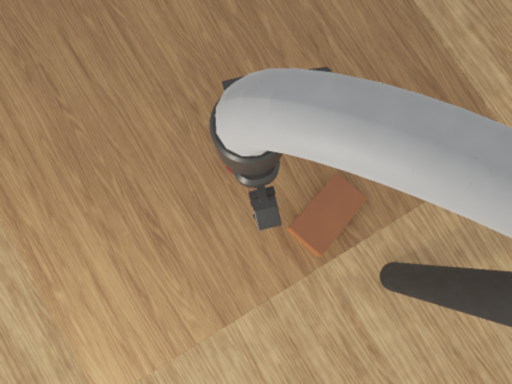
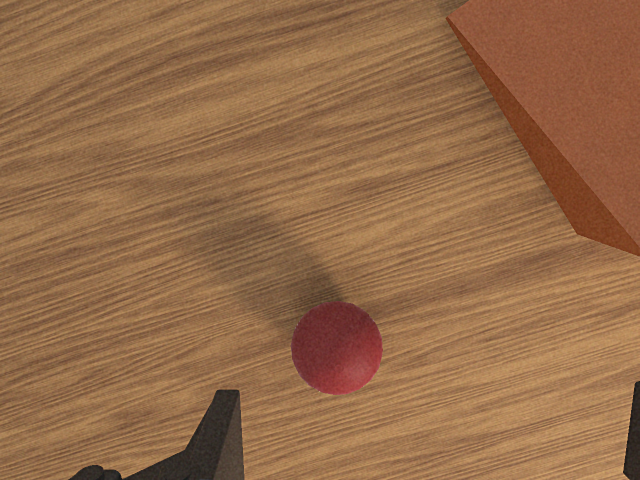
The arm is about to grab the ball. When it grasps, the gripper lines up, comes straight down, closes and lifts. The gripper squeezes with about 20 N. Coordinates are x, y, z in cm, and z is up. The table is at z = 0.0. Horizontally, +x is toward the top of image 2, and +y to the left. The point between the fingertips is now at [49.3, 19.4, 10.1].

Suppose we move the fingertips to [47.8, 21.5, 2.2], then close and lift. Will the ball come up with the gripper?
Yes
